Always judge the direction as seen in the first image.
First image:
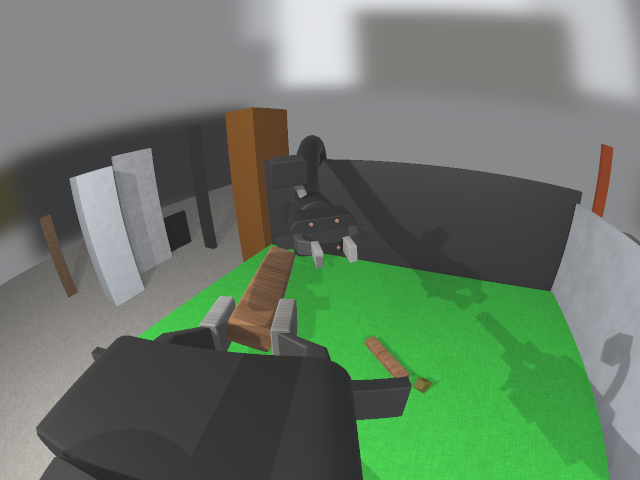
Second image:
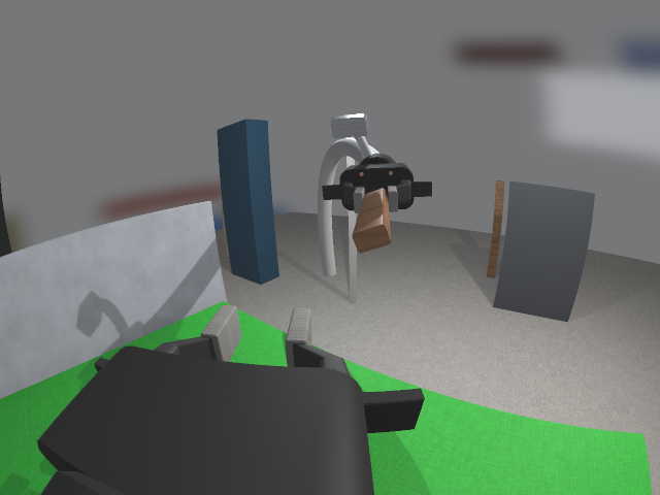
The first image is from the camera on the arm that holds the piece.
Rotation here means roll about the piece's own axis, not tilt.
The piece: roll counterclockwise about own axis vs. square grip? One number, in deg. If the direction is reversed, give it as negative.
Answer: -17

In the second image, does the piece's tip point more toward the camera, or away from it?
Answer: Toward
